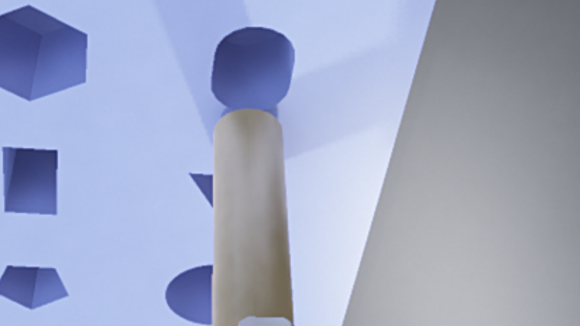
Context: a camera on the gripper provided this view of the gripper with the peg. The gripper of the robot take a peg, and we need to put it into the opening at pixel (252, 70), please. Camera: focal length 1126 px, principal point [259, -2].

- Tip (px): [248, 145]
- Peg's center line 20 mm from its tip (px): [252, 299]
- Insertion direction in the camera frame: [-0.03, -0.64, 0.77]
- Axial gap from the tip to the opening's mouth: 1 mm
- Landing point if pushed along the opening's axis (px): [248, 136]
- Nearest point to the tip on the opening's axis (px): [252, 79]

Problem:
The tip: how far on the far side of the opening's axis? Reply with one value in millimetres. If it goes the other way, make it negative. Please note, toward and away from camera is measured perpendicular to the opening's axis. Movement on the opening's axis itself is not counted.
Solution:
10

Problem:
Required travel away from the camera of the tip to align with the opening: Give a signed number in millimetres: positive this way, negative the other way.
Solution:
-10

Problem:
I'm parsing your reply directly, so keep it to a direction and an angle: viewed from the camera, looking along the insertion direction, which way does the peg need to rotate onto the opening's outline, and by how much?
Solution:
clockwise 6.9°

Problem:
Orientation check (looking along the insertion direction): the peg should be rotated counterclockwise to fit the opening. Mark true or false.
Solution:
False

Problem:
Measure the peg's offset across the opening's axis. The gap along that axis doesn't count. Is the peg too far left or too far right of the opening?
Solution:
left

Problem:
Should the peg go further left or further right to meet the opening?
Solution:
right

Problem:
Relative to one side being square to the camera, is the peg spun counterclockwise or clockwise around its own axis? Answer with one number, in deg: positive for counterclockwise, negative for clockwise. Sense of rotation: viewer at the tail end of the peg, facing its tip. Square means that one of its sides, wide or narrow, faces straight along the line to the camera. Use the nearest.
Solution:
-0.9
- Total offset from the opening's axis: 10 mm
